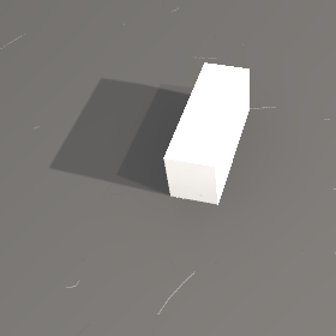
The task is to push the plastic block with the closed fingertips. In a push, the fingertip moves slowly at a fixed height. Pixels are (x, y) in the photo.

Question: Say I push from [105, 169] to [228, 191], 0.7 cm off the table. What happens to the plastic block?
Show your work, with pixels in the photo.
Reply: In the photo, it goes mostly right.
The center of mass is at [210, 130]. Projected to the push's height, it's at [211, 137].
The push's line passes below the center of mass.
Pushing right, below the center of mass, turns it counterclockwise.
Answer: It slides, and turns counterclockwise by about 40° (seen from above).
